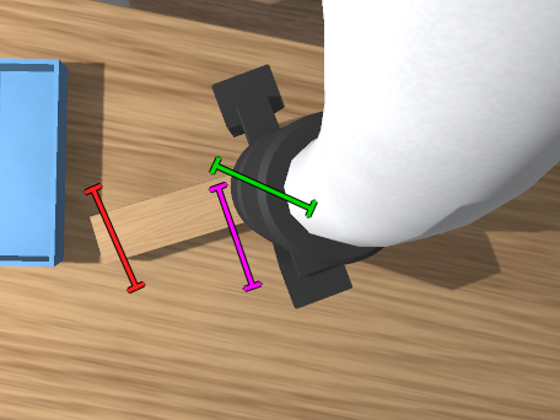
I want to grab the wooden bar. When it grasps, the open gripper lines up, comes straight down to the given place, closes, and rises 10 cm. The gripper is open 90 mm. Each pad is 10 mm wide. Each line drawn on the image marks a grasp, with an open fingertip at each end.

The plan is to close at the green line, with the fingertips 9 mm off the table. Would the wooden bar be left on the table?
Yes
